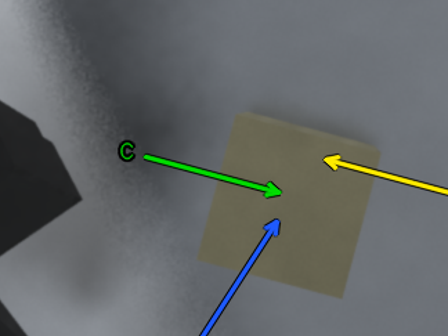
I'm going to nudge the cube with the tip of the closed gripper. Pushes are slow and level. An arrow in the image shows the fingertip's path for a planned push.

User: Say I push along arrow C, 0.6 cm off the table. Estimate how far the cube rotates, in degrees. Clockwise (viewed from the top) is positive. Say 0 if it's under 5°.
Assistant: 0
